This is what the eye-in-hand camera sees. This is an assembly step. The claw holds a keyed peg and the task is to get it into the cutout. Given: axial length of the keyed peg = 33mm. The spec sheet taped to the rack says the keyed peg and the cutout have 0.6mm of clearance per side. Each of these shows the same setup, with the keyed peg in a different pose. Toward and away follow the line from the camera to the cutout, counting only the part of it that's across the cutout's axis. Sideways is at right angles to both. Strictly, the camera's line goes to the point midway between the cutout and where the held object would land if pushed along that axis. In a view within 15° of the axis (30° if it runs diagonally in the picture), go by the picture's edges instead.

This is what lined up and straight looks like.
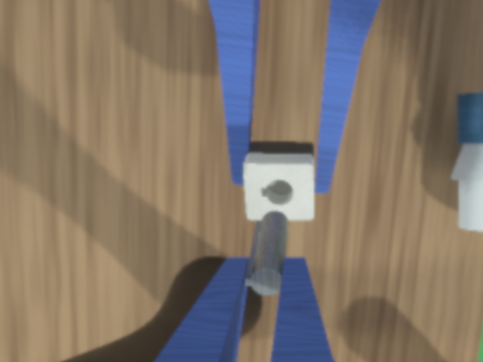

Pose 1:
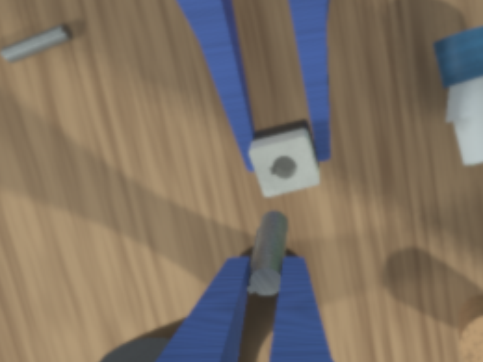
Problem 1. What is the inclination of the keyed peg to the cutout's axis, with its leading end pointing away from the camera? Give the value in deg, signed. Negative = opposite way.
0

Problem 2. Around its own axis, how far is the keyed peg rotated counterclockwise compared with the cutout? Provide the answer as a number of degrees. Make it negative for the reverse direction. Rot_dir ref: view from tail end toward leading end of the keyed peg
14

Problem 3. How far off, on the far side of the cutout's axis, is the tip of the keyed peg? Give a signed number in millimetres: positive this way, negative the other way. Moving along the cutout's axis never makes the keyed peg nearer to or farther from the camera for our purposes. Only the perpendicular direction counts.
-3.7
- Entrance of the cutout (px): [284, 167]
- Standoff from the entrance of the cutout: 55.2 mm

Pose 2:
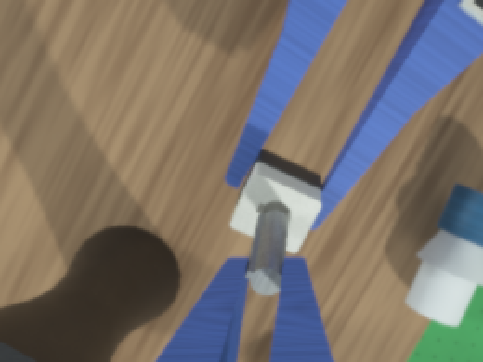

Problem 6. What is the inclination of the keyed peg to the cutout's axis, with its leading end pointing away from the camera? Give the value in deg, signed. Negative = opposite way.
0

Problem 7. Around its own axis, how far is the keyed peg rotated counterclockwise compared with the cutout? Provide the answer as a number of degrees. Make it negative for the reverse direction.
0

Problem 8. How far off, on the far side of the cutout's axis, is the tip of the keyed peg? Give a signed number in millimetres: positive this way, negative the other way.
-0.2
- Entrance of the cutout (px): [275, 215]
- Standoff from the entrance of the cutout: 5.7 mm

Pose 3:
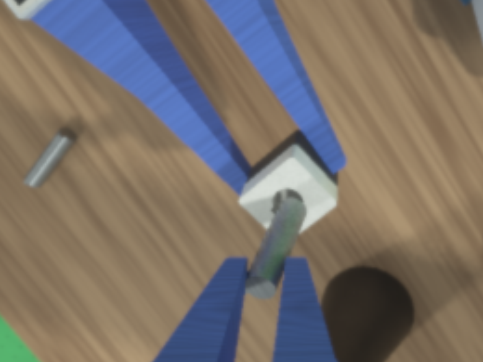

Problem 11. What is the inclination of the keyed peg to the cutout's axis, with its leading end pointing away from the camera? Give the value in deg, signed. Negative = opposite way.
-11

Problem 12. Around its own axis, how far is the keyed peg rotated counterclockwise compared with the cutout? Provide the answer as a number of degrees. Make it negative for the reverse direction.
-18

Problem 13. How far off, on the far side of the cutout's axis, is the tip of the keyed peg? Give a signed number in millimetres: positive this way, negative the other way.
0.1
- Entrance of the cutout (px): [288, 202]
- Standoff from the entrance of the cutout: 3.1 mm

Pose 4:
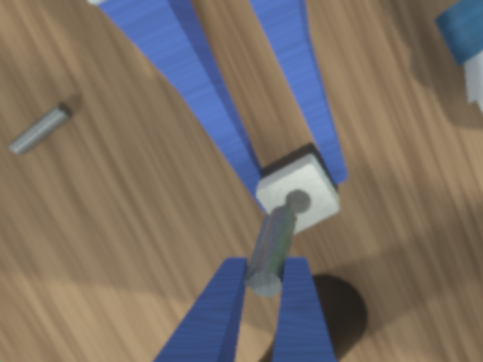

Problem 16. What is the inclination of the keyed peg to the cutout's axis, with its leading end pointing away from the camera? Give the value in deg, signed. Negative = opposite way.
-5

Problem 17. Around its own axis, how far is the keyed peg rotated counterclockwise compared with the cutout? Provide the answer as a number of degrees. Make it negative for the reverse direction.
-30

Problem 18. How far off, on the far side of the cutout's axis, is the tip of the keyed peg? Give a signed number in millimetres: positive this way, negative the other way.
-6.9
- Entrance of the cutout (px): [298, 201]
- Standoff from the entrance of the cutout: 27.8 mm

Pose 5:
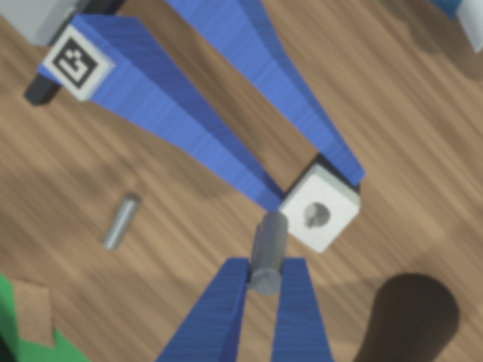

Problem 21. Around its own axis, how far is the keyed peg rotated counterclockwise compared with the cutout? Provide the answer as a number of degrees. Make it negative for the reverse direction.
-35

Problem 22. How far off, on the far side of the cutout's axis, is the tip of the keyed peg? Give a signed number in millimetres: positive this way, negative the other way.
-4.4
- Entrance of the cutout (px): [316, 215]
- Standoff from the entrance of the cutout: 22.6 mm

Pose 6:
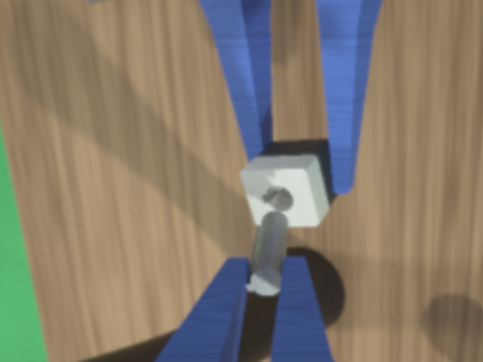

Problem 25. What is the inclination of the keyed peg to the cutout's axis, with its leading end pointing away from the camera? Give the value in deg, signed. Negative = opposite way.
17

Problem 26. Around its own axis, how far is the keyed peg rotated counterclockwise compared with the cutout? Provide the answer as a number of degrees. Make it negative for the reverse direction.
9
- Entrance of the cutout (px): [279, 198]
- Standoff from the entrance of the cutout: 10.9 mm

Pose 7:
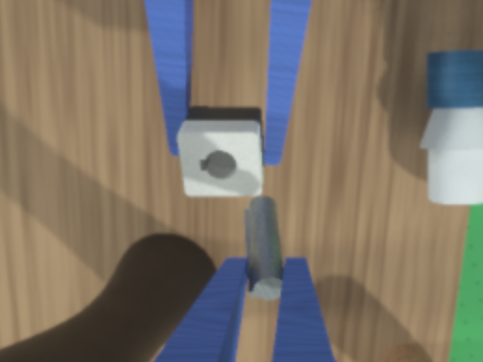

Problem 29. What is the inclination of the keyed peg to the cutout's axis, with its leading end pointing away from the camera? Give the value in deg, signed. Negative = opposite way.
-9

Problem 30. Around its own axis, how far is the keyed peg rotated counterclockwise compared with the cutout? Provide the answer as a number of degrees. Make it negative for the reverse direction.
19

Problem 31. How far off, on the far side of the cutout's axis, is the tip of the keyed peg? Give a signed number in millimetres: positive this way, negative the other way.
6.1
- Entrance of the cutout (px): [220, 165]
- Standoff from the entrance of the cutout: 8.8 mm
